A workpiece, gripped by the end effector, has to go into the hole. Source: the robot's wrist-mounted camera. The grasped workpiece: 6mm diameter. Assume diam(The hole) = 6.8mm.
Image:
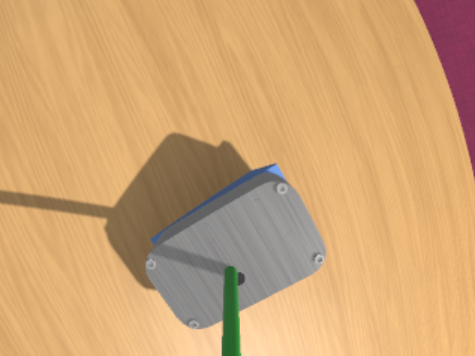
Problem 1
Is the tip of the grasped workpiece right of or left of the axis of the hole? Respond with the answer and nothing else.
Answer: left
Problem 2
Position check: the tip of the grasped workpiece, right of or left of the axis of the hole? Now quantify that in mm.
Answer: 3 mm left
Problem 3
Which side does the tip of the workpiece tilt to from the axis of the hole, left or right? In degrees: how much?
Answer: 1° left
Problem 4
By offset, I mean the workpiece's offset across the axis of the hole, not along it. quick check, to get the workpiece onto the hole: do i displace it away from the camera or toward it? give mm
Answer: away from the camera, 4 mm
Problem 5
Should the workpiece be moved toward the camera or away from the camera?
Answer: away from the camera
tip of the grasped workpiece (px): (230, 271)
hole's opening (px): (237, 278)
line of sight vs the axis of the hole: 22°
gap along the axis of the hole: 0 mm
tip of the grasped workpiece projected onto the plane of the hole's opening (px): (230, 271)
